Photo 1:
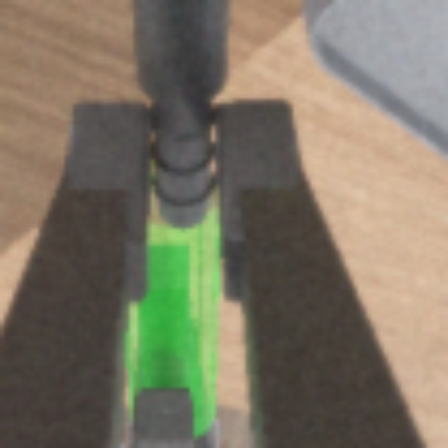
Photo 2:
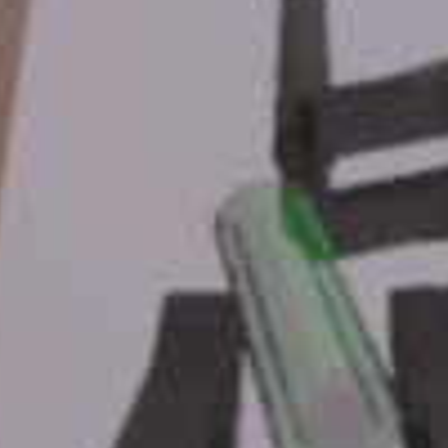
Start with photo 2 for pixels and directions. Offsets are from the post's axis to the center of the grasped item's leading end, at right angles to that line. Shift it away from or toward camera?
Away
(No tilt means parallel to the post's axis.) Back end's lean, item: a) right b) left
a
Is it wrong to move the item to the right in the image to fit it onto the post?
No
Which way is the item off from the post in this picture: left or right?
left
